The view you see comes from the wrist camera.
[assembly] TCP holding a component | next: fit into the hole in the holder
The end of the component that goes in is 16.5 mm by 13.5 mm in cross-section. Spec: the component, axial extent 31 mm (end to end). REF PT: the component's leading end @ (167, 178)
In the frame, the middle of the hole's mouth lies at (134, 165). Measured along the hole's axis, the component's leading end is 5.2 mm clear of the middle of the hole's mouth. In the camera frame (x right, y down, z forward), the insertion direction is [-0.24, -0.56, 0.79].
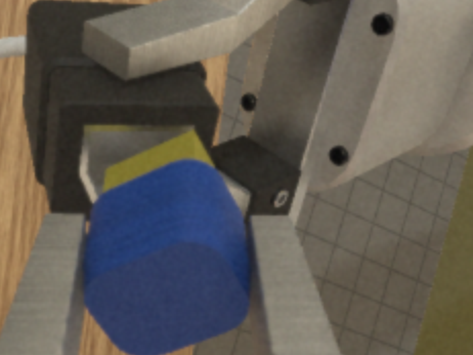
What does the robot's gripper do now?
Tilt the component's back end 13° right and 7° away from the camera, pivoting on its tip. Roll it 36° clockwise, as seen from its back end. Shift the component 4.5 mm left and 1.5 mm towards the camera. Then slide it straight in.
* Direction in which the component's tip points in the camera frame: [0.01, -0.53, 0.85]
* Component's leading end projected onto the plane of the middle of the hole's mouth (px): (160, 161)
